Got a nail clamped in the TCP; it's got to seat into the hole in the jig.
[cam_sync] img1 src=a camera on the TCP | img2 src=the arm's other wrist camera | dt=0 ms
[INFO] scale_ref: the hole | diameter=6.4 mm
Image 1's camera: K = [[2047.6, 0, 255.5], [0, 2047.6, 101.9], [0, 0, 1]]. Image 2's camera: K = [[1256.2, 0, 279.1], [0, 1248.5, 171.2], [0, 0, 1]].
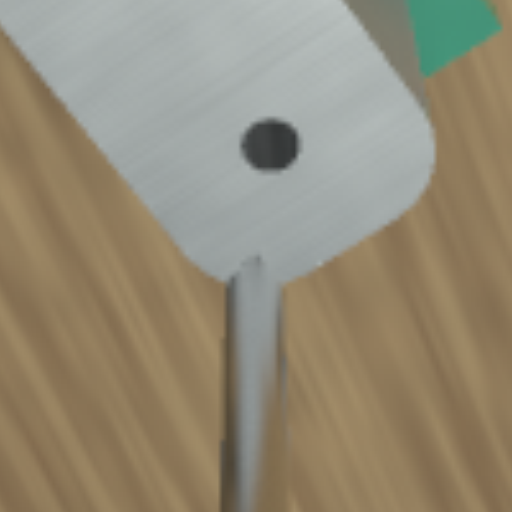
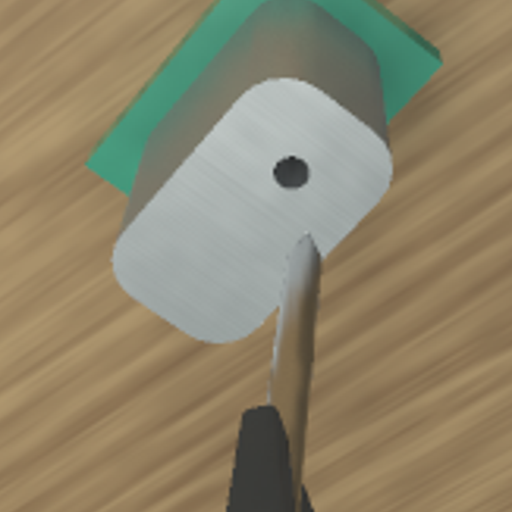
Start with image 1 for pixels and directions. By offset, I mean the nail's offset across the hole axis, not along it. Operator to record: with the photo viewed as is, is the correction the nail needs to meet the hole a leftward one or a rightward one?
Rightward

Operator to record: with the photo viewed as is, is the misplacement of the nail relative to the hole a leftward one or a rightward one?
Leftward

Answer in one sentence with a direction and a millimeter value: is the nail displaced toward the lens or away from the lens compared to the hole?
It is displaced 2.5 mm away from the lens.

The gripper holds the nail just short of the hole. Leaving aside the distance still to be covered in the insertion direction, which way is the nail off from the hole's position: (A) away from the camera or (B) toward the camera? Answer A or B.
A

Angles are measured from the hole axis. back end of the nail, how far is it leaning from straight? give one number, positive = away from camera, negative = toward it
-3°

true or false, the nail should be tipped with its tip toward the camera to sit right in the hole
true

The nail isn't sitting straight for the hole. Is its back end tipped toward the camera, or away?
Toward
